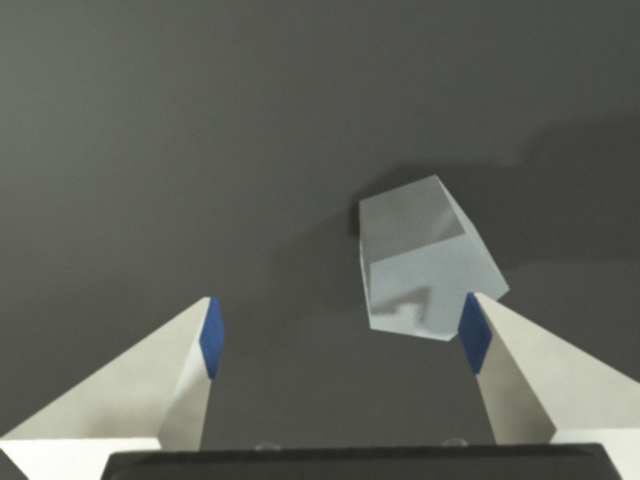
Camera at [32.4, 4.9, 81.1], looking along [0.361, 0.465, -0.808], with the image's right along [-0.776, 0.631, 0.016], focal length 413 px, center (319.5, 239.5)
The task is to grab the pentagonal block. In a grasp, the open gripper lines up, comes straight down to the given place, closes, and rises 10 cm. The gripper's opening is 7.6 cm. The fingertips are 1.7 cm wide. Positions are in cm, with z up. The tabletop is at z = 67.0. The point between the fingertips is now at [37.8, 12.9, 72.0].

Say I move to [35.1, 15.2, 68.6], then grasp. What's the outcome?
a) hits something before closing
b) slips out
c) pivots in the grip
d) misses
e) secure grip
e
